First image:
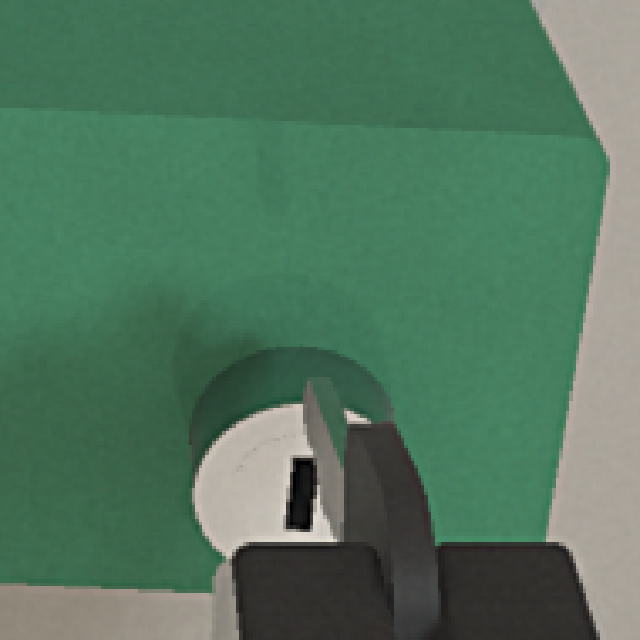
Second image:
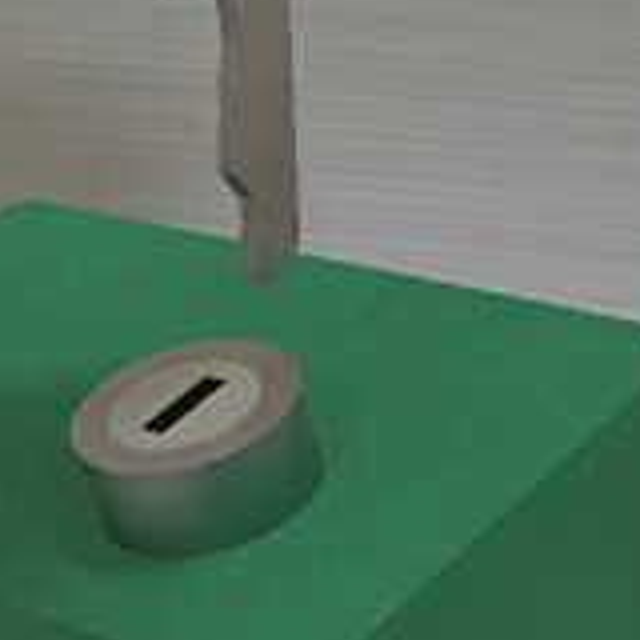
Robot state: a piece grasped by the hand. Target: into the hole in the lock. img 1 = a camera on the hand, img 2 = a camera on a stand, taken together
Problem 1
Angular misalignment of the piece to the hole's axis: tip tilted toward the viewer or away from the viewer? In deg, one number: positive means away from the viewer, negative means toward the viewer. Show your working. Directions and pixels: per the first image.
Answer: If it were straight, the piece would be seen about 38° from end-on
It's seen about 22° from end-on
Its rear end leans 38 - 22 = 16° toward the viewer, so its tip points away from the viewer
Final answer: 16
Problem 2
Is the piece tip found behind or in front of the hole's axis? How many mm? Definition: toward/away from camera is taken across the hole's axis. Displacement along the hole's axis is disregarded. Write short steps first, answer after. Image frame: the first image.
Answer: The first image: tip at (314, 410), hole at (302, 493)
The second image: tip at (263, 281), hole at (183, 405)
Let g be the gap along the axis, d the offset away from the first image's camera, and s the offset to the right in the first image
s ≈ 2.6 mm
In the first image it looks -7.3 mm out along the axis: 0.64 g + 0.77 d - 0.01 s = -7.3
In the second image it looks 8.8 mm out along the axis: 0.86 g - 0.4 d - 0.32 s = 8.8
Solving: g = 4.9 mm, d = -13.5 mm
Final answer: in front, 13.5 mm
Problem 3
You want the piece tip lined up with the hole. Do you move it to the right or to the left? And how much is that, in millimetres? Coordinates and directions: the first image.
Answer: left, 2.6 mm
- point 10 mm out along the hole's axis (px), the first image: (313, 564)
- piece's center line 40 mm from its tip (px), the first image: (386, 605)
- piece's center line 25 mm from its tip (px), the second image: (250, 15)
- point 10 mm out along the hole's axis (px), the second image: (155, 313)
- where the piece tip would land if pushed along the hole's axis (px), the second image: (276, 325)
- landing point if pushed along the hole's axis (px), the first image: (309, 378)
